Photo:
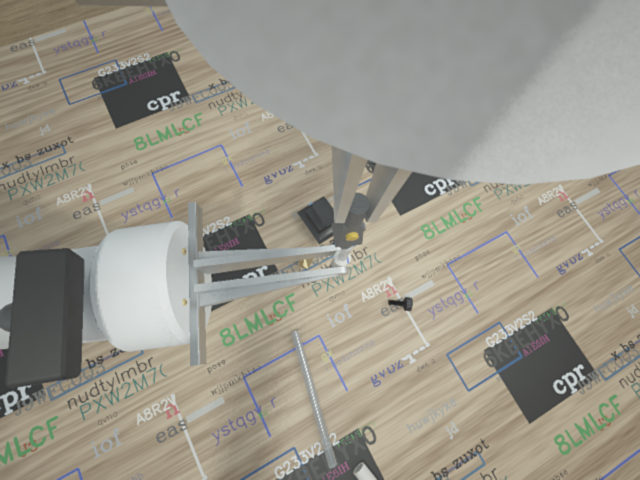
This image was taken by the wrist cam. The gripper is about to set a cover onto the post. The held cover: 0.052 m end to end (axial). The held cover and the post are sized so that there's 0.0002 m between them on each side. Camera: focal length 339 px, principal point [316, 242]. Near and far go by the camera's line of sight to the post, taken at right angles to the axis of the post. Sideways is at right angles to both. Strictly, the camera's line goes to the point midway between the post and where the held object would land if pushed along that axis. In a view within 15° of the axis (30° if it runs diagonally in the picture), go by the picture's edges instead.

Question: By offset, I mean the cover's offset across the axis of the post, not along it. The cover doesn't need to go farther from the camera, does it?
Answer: Yes, it does.

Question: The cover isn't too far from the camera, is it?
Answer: No, it isn't.

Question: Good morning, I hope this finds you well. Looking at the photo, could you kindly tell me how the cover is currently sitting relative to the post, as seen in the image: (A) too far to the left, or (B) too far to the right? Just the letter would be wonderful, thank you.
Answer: A

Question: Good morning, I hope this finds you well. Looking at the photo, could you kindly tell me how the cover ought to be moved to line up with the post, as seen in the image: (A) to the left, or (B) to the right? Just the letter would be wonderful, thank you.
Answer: B

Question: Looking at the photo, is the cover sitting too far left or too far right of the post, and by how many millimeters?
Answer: Too far left, 3.1 mm
